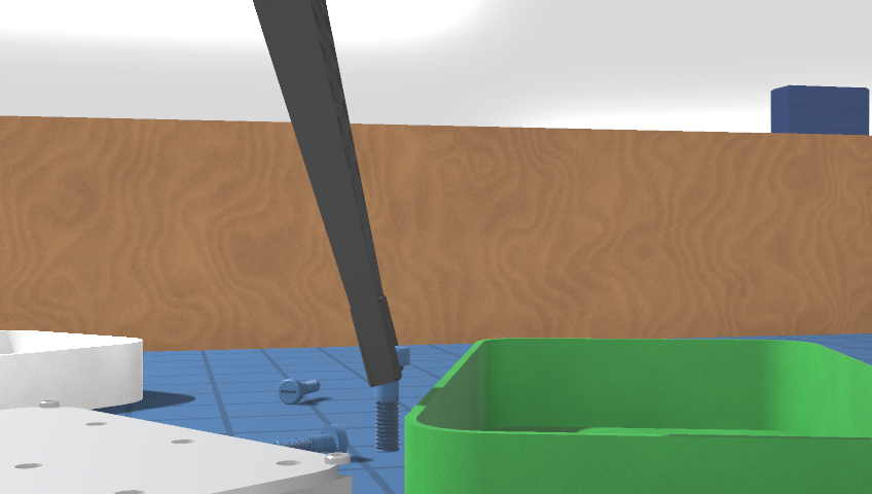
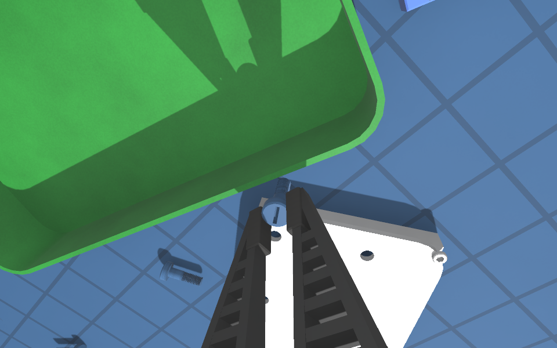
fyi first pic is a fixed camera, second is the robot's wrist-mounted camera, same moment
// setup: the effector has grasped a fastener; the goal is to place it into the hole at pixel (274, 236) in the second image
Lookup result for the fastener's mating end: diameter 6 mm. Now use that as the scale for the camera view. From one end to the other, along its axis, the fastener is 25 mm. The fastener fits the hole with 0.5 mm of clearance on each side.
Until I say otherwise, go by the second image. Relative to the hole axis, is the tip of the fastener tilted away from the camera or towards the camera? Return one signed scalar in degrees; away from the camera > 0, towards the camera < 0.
0
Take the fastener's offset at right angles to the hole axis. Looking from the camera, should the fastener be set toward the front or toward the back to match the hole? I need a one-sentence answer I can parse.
It should be set toward the back.
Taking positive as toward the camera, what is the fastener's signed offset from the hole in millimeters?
+36.4 mm
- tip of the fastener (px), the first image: (386, 450)
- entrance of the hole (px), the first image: (289, 462)
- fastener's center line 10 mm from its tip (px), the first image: (386, 408)
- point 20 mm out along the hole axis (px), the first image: (289, 386)
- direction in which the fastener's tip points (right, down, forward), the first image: [0.00, 1.00, 0.00]
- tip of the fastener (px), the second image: (284, 183)
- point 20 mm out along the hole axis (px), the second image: (268, 263)
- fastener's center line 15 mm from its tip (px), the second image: (279, 201)
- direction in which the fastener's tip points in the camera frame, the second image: [0.14, -0.46, 0.88]
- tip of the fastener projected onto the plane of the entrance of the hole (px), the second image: (286, 175)
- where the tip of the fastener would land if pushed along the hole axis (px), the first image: (387, 482)
